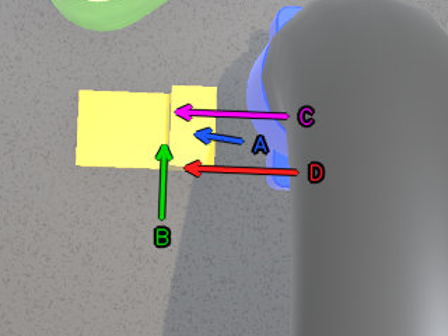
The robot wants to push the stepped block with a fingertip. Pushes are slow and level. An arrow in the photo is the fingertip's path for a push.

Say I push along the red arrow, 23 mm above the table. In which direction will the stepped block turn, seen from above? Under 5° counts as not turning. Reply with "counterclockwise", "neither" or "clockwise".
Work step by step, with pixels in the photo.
The push goes from (295, 172) to (187, 168).
In the photo, it goes mostly left.
The center of mass is at (166, 130).
The push's line passes below the center of mass.
Pushing left, below the center of mass, turns it clockwise.
Answer: clockwise
